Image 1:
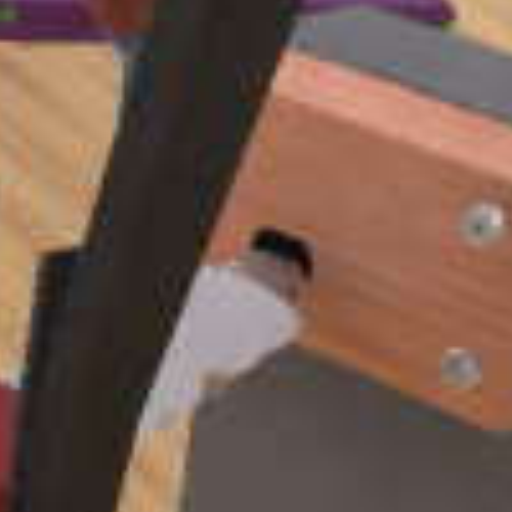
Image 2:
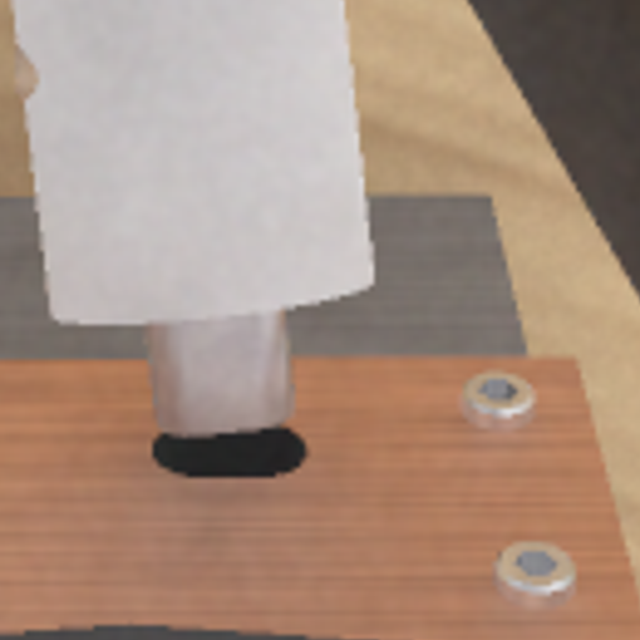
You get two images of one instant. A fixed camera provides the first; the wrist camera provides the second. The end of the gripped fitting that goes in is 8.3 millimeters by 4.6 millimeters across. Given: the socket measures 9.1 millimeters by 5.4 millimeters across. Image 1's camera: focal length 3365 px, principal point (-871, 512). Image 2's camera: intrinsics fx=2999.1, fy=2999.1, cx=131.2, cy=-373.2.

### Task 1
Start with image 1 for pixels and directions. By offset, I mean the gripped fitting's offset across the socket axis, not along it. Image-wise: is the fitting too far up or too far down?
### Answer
Too far down
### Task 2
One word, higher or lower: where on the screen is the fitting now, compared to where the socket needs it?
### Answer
lower
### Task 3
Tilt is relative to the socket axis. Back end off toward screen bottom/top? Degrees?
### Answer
Toward screen bottom, 15°
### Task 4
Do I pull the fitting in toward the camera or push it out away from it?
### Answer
Pull it in toward the camera, 0.7 mm.
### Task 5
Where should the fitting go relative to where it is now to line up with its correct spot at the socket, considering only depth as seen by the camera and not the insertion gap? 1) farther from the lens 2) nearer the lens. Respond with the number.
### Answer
2
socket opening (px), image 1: (282, 255)
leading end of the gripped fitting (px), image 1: (274, 271)
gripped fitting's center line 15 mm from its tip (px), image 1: (186, 331)
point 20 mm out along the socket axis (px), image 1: (148, 289)
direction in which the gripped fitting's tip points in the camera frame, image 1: [0.79, -0.47, 0.40]
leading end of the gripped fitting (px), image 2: (226, 419)
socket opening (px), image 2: (229, 449)
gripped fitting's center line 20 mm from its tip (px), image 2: (187, 87)
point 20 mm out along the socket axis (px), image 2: (233, 146)
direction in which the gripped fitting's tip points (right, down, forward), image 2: [0.12, 0.99, 0.10]
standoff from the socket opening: 0.9 mm
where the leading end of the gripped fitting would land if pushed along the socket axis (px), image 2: (226, 432)
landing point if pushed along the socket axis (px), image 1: (280, 269)
